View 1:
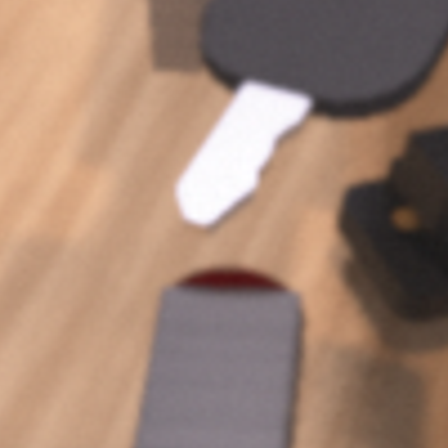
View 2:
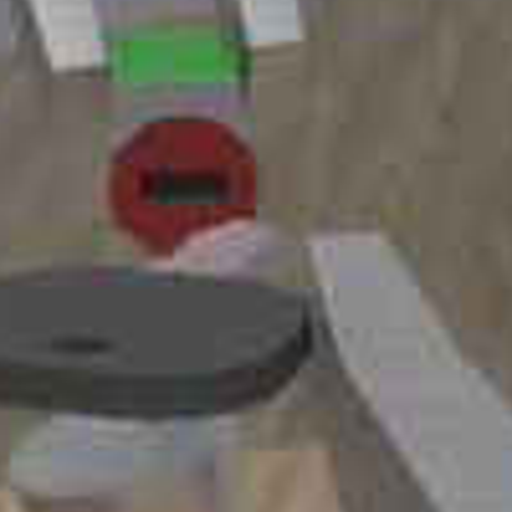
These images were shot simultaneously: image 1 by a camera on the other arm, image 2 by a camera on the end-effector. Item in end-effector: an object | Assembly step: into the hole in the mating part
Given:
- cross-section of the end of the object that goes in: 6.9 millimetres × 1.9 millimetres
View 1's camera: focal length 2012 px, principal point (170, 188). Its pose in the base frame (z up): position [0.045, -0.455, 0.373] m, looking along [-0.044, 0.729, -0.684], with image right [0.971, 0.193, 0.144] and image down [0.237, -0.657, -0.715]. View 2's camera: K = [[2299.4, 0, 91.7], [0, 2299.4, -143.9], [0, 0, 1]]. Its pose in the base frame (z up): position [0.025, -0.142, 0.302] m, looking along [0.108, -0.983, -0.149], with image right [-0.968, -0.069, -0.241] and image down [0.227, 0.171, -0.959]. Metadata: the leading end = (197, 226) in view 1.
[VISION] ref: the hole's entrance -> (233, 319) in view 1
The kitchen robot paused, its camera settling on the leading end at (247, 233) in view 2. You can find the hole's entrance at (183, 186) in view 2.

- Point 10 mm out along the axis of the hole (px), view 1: (244, 242)
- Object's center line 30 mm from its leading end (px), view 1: (326, 25)
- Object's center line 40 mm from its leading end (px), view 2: (72, 376)
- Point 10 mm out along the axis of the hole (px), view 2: (188, 225)
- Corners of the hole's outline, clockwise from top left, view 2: (138, 172), (228, 170), (228, 200), (139, 202)
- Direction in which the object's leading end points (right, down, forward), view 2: [0.34, -0.08, 0.94]
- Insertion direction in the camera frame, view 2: [0.00, -0.18, 0.98]
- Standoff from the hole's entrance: 12.0 mm
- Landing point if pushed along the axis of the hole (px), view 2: (237, 186)
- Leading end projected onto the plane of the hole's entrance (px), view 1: (182, 317)
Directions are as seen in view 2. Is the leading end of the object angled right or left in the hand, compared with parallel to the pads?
Right
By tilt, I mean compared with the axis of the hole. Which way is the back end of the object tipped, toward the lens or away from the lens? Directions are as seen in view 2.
Toward the lens
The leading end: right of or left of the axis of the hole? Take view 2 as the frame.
Right
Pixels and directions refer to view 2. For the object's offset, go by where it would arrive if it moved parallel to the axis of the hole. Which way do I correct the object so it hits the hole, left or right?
left
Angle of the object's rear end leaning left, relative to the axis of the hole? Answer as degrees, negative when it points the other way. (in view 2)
19
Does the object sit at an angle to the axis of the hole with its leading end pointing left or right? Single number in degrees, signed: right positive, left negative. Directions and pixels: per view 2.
19
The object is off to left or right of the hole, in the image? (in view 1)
Left
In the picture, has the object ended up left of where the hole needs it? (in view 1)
Yes
